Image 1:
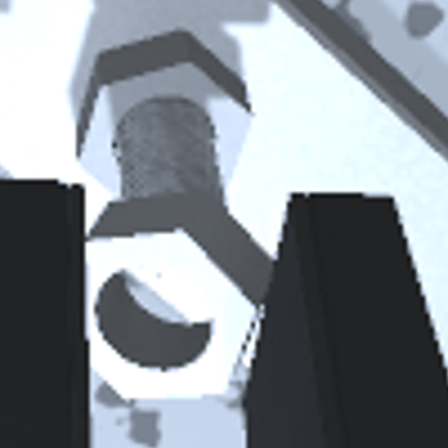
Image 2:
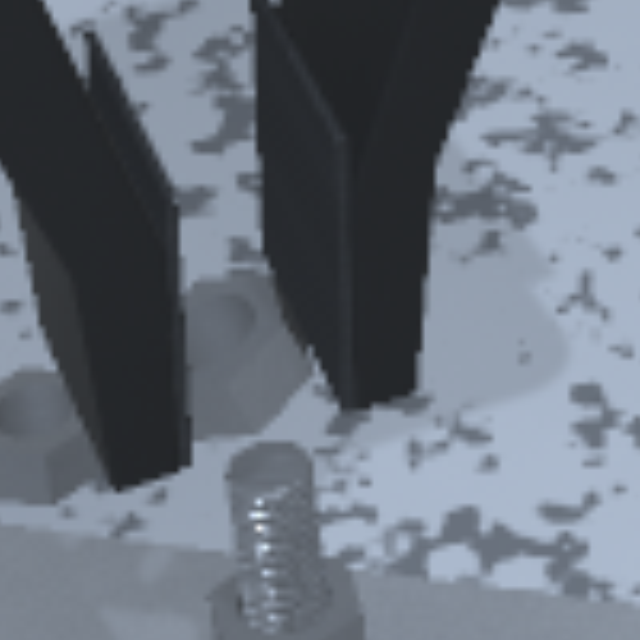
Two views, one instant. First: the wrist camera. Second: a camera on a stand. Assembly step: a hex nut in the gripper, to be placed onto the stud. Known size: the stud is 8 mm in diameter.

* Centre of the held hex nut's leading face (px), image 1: (179,272)
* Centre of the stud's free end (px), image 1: (178,236)
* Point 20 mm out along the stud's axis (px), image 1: (201,386)
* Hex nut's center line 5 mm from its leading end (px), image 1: (160,306)
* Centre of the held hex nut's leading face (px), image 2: (243,383)
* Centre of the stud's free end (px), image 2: (268,466)
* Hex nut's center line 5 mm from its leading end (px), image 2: (219,345)
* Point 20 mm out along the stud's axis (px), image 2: (246,283)
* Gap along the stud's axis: 8 mm
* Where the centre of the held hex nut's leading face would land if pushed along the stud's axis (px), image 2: (252,458)
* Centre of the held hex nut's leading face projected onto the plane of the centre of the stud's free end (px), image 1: (170,215)
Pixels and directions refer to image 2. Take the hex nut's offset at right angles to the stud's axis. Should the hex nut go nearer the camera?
Yes
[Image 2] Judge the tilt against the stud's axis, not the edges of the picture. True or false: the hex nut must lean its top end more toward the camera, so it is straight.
False
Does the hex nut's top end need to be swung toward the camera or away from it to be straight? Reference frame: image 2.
The top end needs to be swung away from the camera.
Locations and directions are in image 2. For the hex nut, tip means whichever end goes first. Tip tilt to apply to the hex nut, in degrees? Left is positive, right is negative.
+19.3°
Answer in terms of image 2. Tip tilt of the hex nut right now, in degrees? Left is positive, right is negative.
-19.3°
